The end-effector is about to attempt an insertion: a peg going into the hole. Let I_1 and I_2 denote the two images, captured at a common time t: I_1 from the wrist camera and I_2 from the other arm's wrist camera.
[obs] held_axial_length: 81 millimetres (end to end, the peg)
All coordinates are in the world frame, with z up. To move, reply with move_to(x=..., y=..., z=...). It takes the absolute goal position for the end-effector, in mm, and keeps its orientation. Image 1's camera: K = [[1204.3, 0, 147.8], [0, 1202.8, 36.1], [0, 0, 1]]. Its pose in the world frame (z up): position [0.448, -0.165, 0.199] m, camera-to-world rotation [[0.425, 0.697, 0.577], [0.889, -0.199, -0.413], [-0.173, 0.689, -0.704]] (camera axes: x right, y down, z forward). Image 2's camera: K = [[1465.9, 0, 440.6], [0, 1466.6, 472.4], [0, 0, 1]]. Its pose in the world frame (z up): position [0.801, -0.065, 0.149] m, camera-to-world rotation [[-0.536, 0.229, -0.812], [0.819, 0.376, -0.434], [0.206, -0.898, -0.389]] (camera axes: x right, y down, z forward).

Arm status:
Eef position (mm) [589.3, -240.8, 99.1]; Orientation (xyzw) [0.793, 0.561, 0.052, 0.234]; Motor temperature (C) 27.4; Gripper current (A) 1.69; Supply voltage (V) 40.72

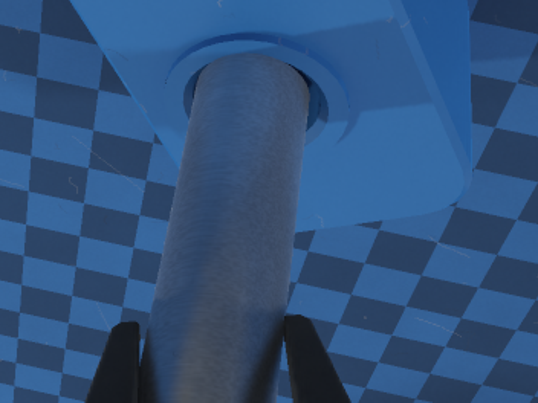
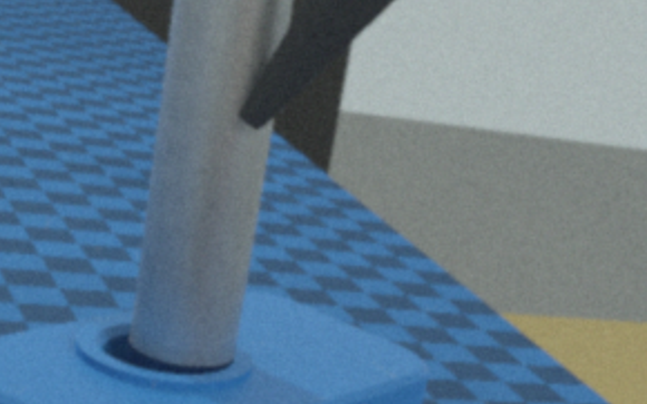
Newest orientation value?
[0.793, 0.561, 0.052, 0.234]
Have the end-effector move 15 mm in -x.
move_to(x=574.3, y=-240.8, z=99.1)
